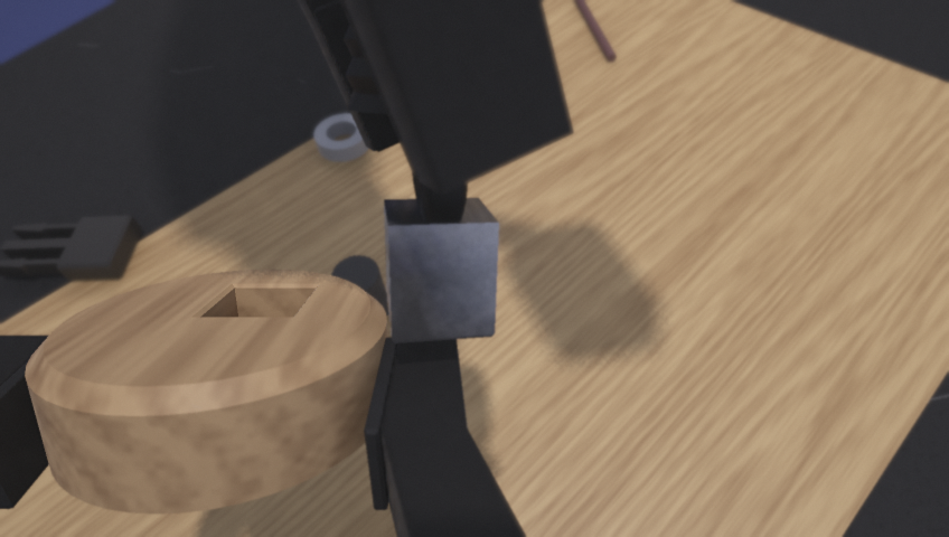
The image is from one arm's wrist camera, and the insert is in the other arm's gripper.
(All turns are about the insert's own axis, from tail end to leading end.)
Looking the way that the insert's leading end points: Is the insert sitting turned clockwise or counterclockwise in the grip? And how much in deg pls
8° clockwise

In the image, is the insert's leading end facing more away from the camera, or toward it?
Away
